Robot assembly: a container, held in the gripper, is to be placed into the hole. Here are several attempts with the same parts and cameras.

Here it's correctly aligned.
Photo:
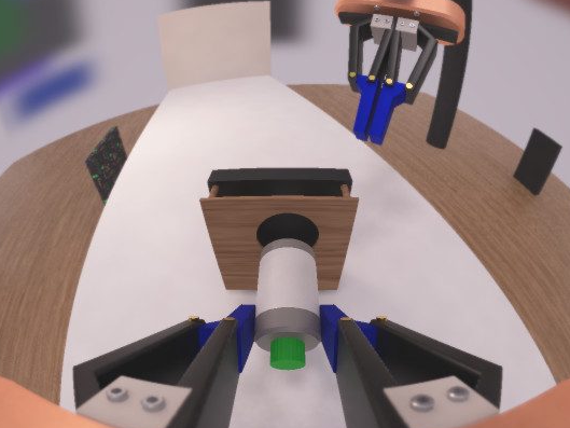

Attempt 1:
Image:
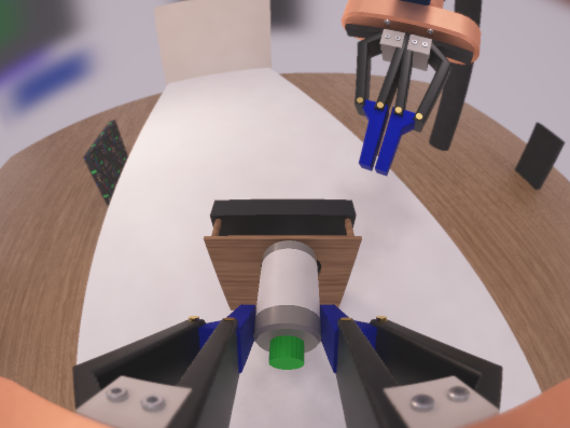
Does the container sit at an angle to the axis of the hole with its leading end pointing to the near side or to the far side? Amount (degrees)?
6° to the far side
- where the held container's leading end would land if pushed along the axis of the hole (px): (289, 256)
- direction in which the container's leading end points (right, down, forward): [0.03, -0.69, 0.72]

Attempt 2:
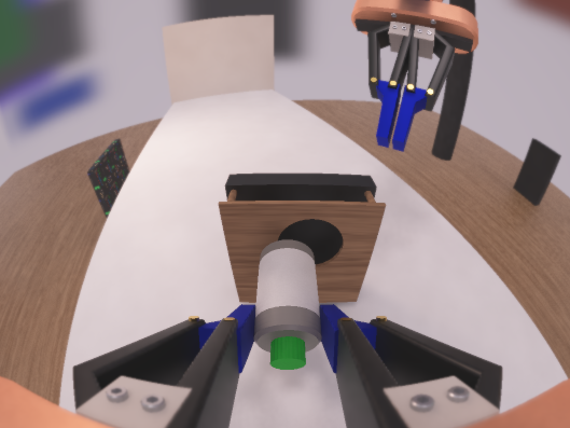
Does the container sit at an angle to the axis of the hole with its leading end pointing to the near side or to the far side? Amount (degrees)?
2° to the near side
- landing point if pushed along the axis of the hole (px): (287, 251)
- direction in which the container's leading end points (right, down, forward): [-0.01, -0.71, 0.70]

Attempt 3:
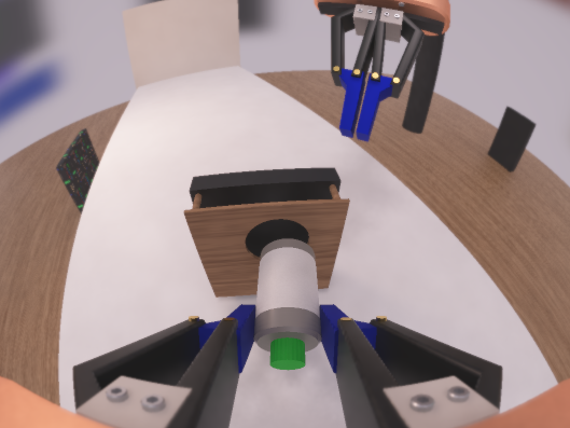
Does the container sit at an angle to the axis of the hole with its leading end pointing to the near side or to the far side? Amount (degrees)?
3° to the far side
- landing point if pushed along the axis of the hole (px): (285, 242)
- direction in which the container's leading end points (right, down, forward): [0.00, -0.74, 0.68]

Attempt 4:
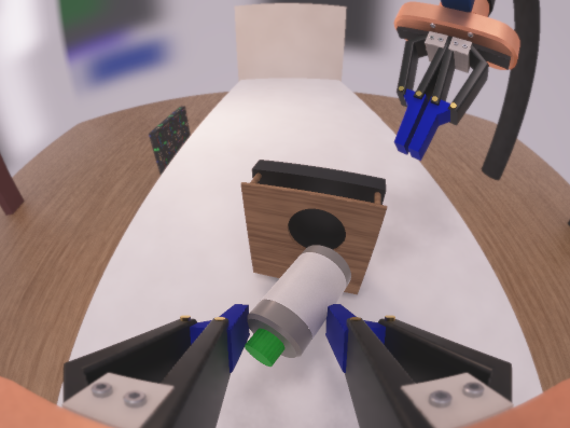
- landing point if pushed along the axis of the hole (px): (334, 233)
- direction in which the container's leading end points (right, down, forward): [0.56, -0.60, 0.58]

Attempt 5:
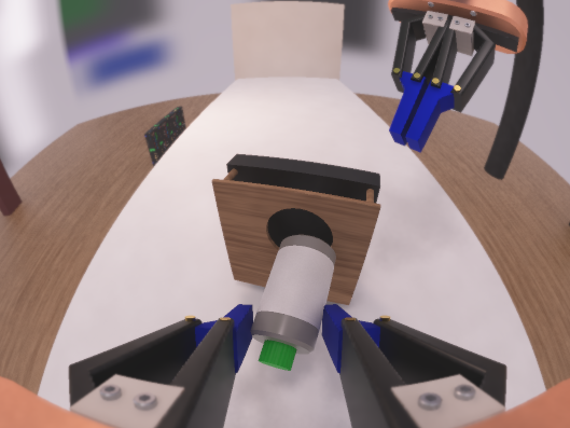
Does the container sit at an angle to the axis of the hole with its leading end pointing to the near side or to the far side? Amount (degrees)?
12° to the near side
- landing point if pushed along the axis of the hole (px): (311, 242)
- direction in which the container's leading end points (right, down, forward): [0.27, -0.82, 0.50]

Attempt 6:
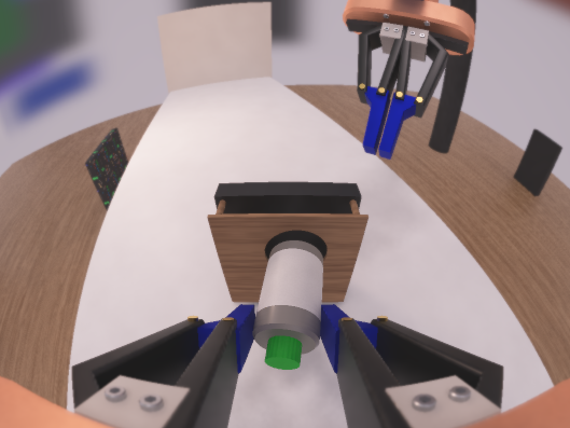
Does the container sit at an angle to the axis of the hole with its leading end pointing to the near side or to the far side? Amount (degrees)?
3° to the far side
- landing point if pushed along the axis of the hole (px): (296, 248)
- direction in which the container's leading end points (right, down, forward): [0.12, -0.70, 0.71]

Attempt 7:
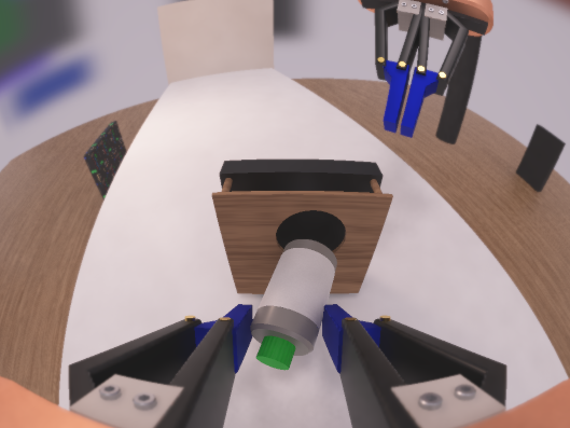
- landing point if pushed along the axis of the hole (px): (310, 250)
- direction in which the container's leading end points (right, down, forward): [0.31, -0.73, 0.61]
